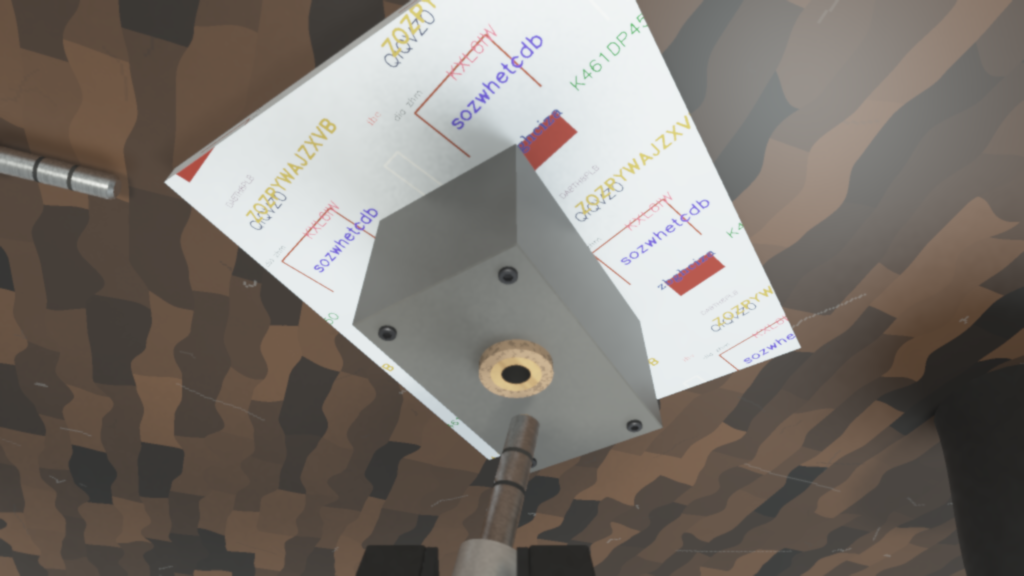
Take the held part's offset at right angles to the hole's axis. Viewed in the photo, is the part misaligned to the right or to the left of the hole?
Right

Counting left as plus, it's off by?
-2.1 mm

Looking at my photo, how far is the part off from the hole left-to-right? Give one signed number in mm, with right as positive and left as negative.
+2.1 mm

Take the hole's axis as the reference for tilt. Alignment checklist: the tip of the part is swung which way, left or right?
right

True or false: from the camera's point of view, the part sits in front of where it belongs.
False

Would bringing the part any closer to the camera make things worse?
No
